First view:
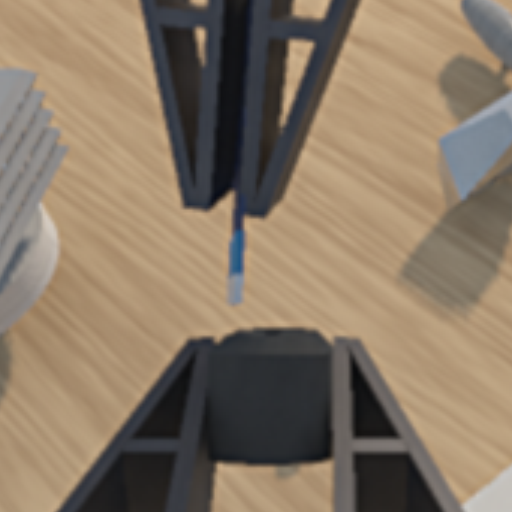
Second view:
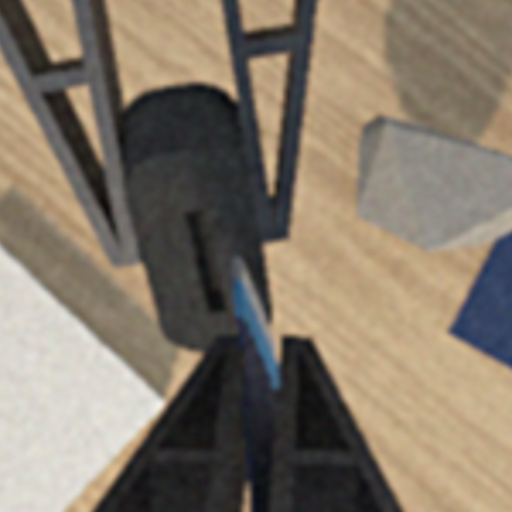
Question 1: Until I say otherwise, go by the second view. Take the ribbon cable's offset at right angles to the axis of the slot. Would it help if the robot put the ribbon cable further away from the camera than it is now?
No
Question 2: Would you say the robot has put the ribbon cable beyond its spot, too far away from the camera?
Yes
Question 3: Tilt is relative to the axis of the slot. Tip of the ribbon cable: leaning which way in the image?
Right
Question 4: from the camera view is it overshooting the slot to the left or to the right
to the right
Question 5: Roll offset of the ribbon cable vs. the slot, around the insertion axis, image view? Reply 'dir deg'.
ccw 8.0
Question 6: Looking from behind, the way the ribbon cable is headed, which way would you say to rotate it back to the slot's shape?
Clockwise.
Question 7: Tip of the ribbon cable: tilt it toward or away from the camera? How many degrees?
Away, 2.1°
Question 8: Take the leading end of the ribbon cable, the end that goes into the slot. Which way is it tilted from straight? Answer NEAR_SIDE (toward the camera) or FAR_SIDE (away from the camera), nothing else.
NEAR_SIDE
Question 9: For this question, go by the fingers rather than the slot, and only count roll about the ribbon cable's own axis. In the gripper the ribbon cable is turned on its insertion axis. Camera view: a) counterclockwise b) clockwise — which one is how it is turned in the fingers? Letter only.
a
